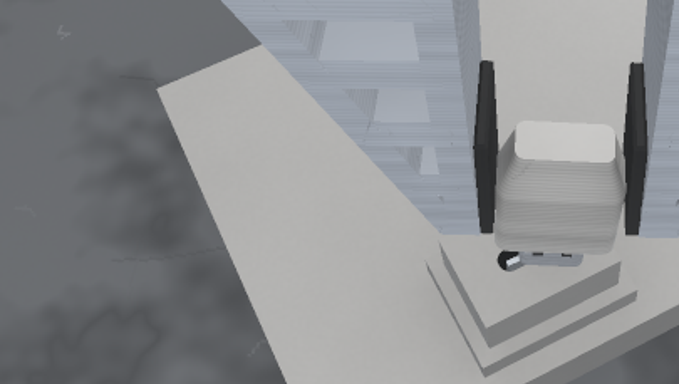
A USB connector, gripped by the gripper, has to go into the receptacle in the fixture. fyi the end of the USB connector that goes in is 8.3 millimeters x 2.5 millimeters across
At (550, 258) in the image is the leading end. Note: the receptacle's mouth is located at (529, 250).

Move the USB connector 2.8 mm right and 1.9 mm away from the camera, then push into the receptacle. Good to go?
No. That move goes the wrong way. Tilt the USB connector's rear end 4 degrees left and 6 degrees toward the camera, pivoting on its leading end. Twist it 29 degrees counterclockwise, as seen from its rear end. Move the USB connector 2.8 mm left and 1.9 mm away from the camera. Then push it straight in.
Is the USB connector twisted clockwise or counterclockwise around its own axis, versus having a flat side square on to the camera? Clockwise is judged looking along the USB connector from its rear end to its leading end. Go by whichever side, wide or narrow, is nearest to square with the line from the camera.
Counterclockwise
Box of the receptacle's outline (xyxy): [497, 229, 560, 271]
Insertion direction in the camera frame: [0.01, 0.43, 0.90]
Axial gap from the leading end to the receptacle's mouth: 1.5 mm
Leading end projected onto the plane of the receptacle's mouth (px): (550, 263)
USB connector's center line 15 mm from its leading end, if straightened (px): (550, 206)
